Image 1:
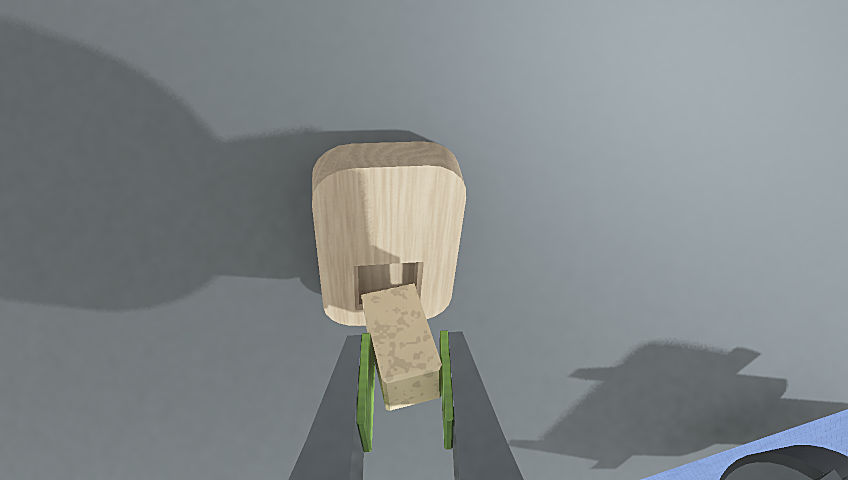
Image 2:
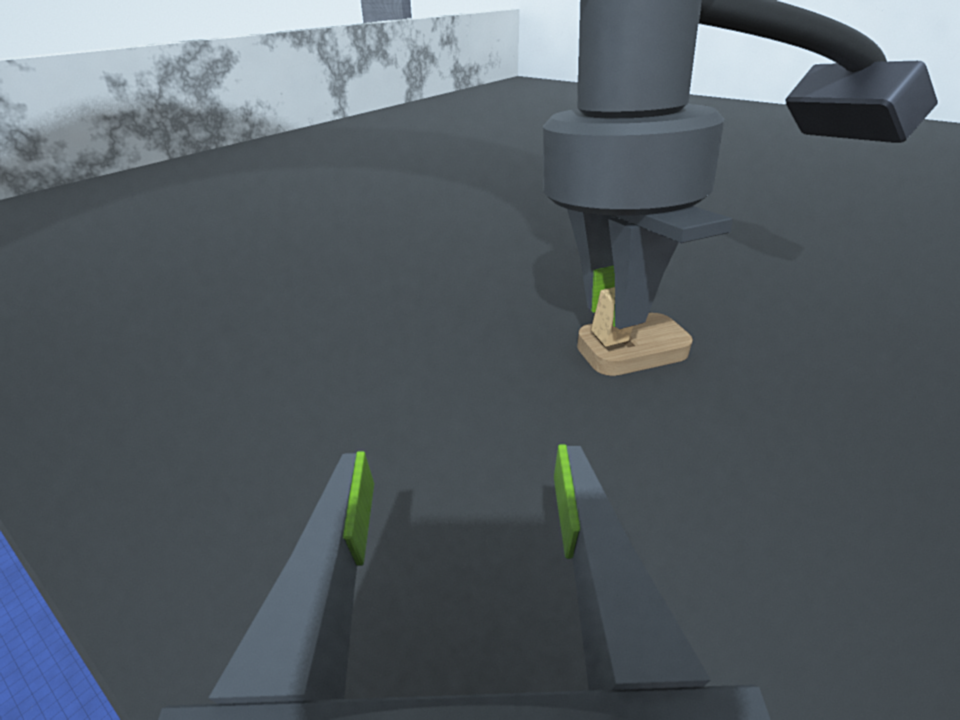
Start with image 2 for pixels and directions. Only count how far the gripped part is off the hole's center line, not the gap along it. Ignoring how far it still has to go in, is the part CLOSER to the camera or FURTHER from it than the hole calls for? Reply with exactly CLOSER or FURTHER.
CLOSER
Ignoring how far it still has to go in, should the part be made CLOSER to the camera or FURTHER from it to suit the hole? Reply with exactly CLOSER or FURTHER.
FURTHER
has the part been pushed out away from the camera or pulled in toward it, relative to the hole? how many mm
pulled in toward the camera, 2.2 mm
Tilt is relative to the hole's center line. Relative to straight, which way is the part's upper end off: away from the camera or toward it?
Its upper end is off toward the camera.
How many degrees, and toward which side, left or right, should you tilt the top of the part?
5.0 degrees, left
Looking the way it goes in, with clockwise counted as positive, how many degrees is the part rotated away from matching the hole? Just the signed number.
-4.6
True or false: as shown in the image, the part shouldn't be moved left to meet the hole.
True
